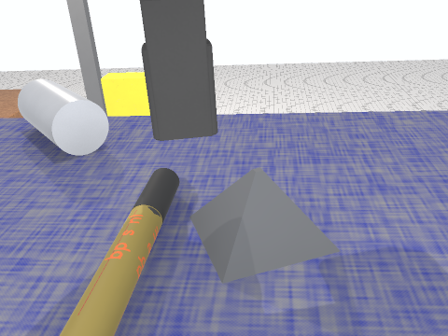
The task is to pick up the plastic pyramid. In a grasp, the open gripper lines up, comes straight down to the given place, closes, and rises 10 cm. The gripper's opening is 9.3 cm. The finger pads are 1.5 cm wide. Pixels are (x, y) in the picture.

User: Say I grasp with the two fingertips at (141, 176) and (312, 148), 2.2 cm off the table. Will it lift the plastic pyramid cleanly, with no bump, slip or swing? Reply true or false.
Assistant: false
